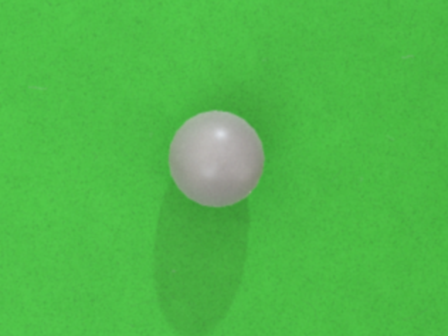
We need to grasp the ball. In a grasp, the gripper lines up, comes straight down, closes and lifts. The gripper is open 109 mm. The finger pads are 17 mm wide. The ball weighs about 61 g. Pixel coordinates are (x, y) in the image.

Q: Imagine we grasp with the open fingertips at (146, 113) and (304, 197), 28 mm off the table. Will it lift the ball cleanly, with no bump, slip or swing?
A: Yes
